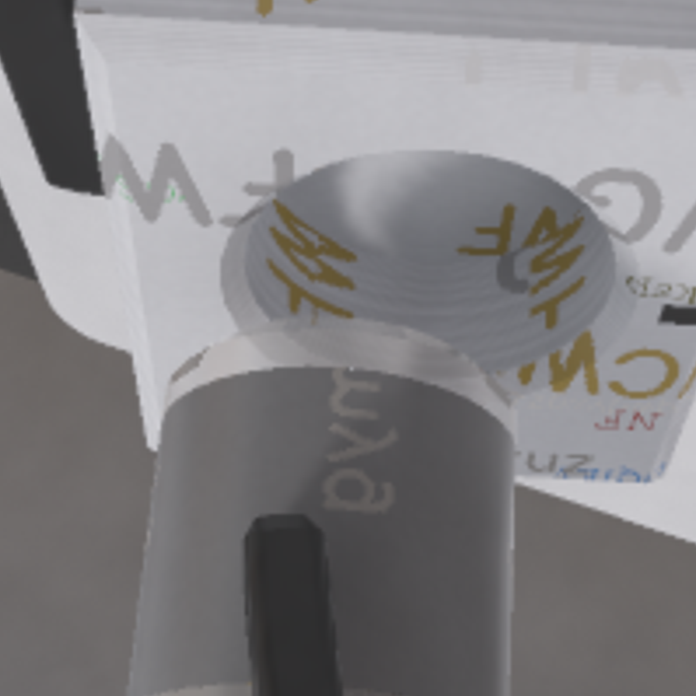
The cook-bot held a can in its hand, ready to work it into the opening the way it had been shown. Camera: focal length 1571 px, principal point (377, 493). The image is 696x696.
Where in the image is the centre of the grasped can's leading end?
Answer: (342, 387)

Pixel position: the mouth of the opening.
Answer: (428, 293)

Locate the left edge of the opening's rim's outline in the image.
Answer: (242, 283)

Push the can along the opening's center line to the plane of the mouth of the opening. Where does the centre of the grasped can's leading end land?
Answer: (349, 290)

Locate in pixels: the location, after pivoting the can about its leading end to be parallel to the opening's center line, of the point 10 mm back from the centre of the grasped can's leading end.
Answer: (334, 513)

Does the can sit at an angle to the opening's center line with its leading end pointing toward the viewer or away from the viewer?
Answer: toward

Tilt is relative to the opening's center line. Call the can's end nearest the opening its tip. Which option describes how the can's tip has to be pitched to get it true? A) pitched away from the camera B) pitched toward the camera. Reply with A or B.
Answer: A

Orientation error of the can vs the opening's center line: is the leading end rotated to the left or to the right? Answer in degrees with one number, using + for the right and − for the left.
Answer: 1
